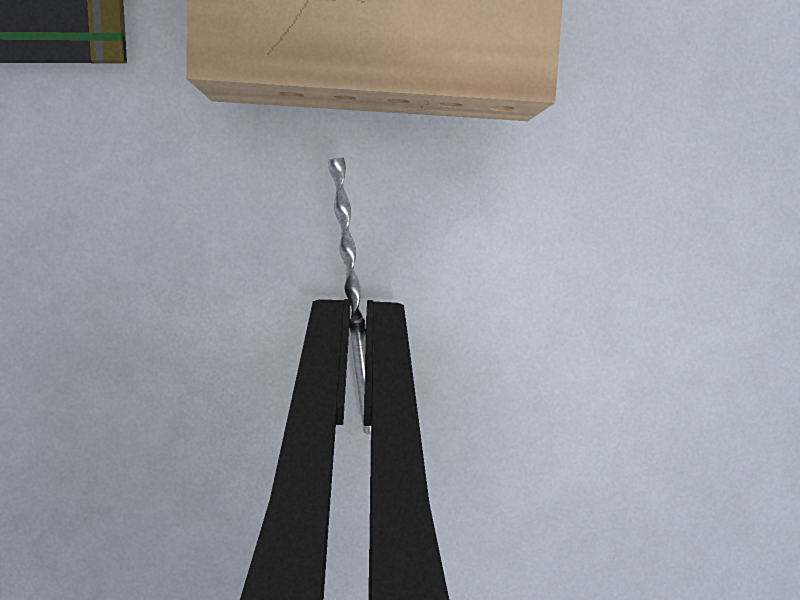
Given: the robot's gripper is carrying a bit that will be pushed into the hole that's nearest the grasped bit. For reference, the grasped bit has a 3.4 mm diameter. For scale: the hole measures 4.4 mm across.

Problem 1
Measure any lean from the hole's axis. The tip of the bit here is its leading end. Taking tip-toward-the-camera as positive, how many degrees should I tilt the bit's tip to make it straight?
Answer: -12 degrees
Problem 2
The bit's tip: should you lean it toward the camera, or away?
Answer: away
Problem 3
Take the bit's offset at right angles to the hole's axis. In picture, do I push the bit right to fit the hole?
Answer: Yes
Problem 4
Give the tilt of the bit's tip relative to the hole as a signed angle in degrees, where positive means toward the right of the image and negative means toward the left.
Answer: -10°
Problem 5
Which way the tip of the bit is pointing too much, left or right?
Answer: It points too much to the left.
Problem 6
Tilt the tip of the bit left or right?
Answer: Right
